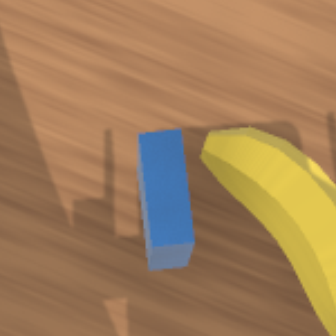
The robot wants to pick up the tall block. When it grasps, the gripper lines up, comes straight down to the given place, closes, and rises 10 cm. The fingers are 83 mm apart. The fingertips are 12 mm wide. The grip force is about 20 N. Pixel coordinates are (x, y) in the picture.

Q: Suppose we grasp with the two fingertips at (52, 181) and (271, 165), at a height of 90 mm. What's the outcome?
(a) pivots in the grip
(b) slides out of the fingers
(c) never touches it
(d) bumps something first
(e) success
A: c
